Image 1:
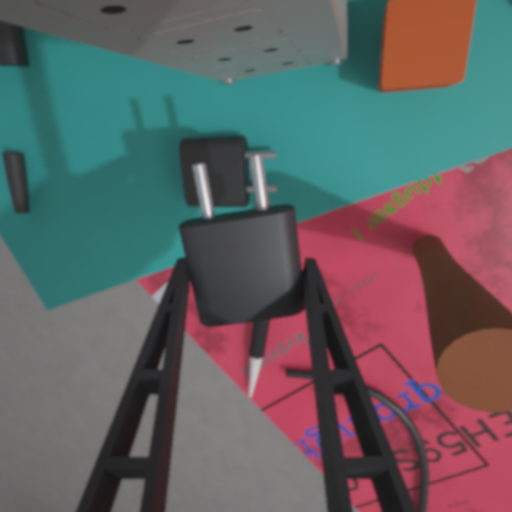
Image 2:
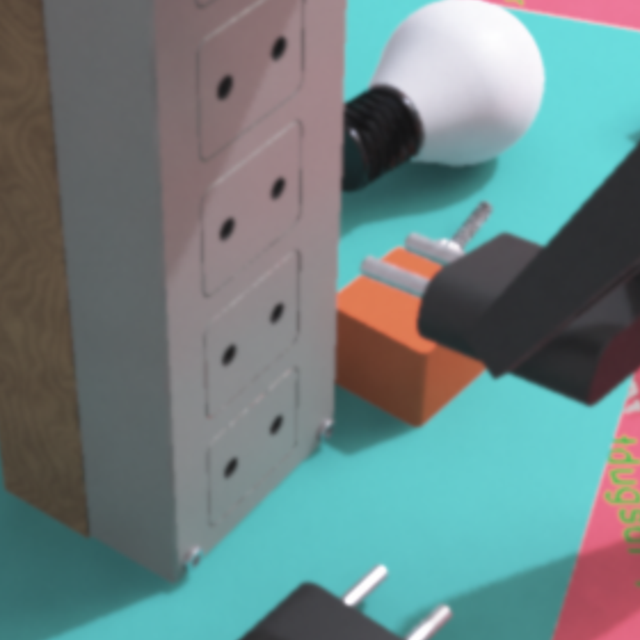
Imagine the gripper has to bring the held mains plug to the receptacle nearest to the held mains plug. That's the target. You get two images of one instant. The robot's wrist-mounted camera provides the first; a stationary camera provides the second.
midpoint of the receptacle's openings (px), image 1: (213, 35)
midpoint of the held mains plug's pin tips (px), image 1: (226, 158)
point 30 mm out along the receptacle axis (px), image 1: (227, 140)
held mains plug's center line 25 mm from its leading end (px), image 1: (239, 232)
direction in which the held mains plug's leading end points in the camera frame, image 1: [-0.16, -0.93, -0.34]
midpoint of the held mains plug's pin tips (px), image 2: (386, 253)
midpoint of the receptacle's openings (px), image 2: (252, 208)
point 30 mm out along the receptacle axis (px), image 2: (364, 258)
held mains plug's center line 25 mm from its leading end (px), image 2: (490, 293)
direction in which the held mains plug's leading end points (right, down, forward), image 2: [-0.82, -0.34, 0.47]
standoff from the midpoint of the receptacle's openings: 35 mm
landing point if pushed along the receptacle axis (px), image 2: (253, 194)
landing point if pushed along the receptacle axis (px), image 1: (209, 32)
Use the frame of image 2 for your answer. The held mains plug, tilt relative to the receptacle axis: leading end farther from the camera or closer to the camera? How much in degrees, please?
1° closer
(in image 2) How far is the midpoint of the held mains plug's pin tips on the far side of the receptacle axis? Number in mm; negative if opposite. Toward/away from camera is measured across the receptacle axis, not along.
-2
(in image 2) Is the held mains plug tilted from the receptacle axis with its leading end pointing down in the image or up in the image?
down
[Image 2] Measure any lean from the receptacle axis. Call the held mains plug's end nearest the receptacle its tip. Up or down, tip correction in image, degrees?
Up 2°
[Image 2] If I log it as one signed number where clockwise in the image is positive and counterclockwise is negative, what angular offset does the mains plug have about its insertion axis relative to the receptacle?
16°
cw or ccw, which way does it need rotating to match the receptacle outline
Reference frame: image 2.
ccw
